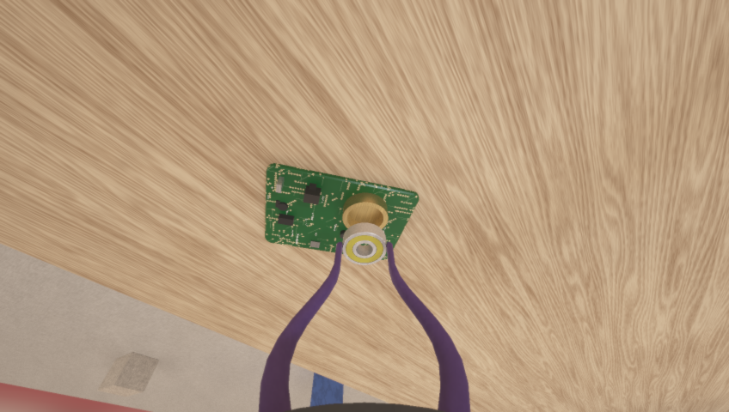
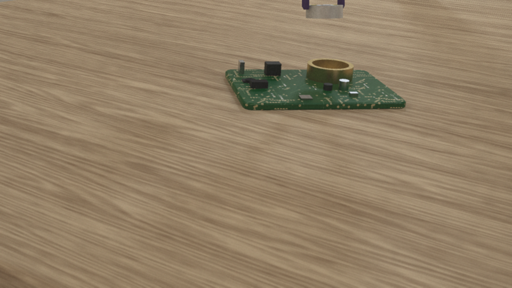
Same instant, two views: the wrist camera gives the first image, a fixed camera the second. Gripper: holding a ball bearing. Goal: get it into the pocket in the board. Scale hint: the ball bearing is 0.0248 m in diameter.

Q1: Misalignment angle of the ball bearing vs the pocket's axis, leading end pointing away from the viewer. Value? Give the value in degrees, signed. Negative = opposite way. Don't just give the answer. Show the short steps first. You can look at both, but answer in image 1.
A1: Leading end at (364, 239)
10 mm back along its center line: (364, 251)
If it were straight, that would be at (364, 253)
The difference has a component of 1.7 px toward the viewer
At about 1.12 px/mm, that's 1.7 / 1.12 = 1.5 mm
Its tail end leans asin(1.5 / 10) = 9° that way, so its leading end points away from the viewer
Answer: 9

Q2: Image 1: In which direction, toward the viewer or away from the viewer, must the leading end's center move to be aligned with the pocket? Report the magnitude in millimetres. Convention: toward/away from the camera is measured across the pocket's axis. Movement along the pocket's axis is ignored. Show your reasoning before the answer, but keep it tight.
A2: Image 1: leading end at (364, 239), pocket at (365, 219)
Image 2: leading end at (324, 17), pocket at (330, 64)
Let g be the gap along the axis, d the offset away from image 1's camera, and s the offset to the right in image 1
s ≈ -0.6 mm
In image 1 it looks 11.9 mm out along the axis: 0.72 g + 0.7 d = 11.9
In image 2 it looks 30.4 mm out along the axis: 0.97 g - 0.2 d + 0.13 s = 30.4
Solving: g = 28.8 mm, d = -12.6 mm
Answer: 12.6 mm away
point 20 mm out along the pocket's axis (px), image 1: (365, 241)
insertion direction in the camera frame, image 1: [0.00, -0.68, 0.73]
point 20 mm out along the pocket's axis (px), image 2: (333, 34)
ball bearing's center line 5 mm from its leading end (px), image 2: (324, 10)
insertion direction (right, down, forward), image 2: [-0.06, 0.93, 0.36]
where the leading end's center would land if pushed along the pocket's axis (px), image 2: (320, 59)
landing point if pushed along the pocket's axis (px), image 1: (364, 205)

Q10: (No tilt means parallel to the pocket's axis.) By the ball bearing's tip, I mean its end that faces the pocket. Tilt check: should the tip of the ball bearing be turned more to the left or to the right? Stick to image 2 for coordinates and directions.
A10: left
